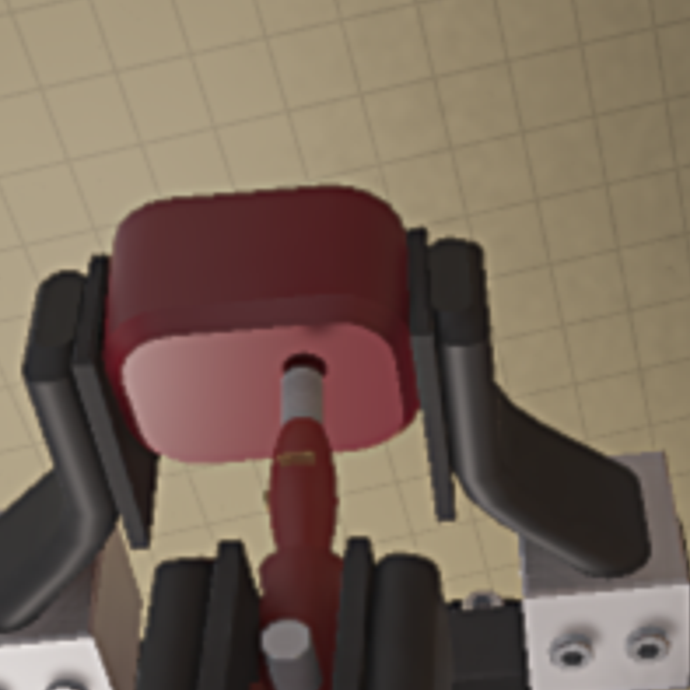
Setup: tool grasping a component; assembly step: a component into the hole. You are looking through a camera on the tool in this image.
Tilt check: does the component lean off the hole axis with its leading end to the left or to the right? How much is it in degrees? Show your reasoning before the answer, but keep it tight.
Leading end at (302, 381)
30 mm back along its center line: (304, 664)
If it were straight, that would be at (304, 664)
The difference has a component of 0.0 px to the left
At about 12.9 px/mm, that's 0.0 / 12.9 = 0.0 mm
Its rear end leans asin(0.0 / 30) = 0° that way
So: 0°

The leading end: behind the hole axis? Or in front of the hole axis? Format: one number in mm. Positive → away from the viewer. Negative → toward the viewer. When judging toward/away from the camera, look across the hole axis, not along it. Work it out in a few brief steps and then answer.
Leading end at (302, 381), hole at (304, 368)
Gap along the axis ≈ 3.6 mm
Pushed straight in, it lands at (302, 352)
Its miss has a component of 16.5 px toward the viewer
Scale that way ≈ 7.82 px/mm
Offset = 16.5 / 7.82 = 2.1 mm
So: -2.1

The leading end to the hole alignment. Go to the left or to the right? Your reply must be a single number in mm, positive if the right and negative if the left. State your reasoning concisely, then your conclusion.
Leading end at (302, 381), hole at (304, 368)
Gap along the axis ≈ 3.6 mm
Pushed straight in, it lands at (302, 352)
Its miss has a component of 2.1 px to the left
Scale that way ≈ 11.29 px/mm
Offset = 2.1 / 11.29 = 0.2 mm
So: 0.2
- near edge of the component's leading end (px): (302, 367)
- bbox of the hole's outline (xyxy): [281, 352, 327, 384]
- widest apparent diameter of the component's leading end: 42 px
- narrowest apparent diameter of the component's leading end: 28 px
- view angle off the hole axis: 47°
